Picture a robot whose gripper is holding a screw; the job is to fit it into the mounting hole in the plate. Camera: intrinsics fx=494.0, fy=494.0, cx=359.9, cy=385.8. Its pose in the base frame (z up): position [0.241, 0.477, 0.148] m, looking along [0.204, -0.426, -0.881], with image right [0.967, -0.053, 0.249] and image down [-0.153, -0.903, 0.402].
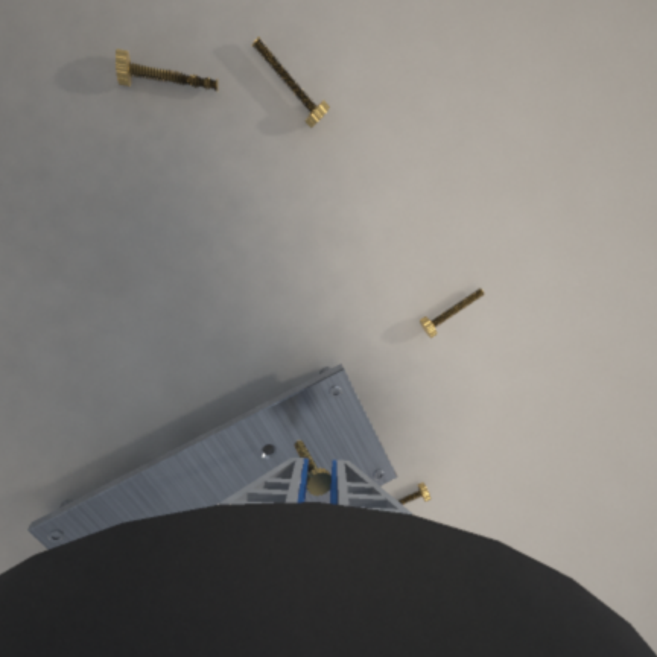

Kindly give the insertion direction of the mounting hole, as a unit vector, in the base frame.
[0.00, 0.00, -1.00]
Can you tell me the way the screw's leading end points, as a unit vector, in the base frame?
[-0.11, -0.02, -0.99]
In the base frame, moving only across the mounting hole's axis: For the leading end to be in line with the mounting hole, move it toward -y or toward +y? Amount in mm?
-y, 4.8 mm
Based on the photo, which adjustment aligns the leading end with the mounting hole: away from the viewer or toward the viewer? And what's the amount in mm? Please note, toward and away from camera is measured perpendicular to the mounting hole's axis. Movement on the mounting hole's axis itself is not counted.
away, 4.2 mm
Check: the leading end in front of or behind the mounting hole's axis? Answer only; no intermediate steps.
in front
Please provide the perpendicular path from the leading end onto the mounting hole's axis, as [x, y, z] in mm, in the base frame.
[-9.0, -4.8, 0.0]
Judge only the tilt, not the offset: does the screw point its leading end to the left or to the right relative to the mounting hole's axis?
left
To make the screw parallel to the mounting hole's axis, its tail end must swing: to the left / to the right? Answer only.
left
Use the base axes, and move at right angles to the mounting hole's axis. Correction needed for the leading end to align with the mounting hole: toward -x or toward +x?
-x
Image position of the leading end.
(298, 444)
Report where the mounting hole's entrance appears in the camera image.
(268, 451)
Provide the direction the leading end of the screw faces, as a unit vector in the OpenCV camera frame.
[-0.36, -0.37, 0.86]
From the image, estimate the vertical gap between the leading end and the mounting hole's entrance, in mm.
6.9 mm
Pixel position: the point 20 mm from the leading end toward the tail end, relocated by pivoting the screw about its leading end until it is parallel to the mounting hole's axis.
(309, 482)
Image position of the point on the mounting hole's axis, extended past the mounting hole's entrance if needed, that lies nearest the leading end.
(270, 463)
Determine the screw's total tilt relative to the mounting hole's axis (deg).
6.6 degrees
